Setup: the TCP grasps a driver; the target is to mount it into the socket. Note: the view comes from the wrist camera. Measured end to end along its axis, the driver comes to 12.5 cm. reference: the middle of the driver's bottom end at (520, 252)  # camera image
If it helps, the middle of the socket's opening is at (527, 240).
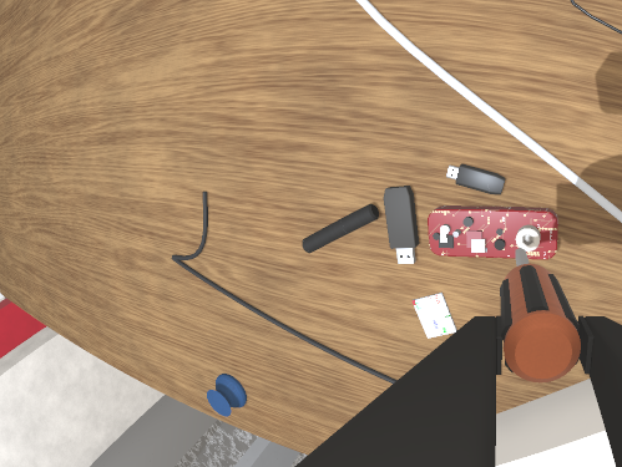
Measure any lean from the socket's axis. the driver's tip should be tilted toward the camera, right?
yes

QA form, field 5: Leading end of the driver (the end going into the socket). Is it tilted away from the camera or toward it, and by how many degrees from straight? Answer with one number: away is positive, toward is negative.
7°

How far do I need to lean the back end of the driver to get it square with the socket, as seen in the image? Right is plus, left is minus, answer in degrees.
-7°

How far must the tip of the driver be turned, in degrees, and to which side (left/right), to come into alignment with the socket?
7 degrees, right

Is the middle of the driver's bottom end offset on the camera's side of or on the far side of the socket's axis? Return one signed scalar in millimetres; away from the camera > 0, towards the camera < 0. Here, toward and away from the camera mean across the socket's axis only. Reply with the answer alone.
2.4

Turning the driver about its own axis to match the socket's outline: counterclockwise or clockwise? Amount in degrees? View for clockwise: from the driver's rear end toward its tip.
Hard to tell from this view: probably between 5 degrees clockwise and 24 degrees counterclockwise. A closer look or another angle would help.

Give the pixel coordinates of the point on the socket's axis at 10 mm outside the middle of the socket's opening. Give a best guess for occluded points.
(526, 244)

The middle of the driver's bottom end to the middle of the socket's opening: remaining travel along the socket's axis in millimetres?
Hard to tell from this far: roughly 15 to 42 mm. A closer look would settle it.

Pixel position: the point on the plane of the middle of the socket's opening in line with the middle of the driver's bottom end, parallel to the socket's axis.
(523, 242)
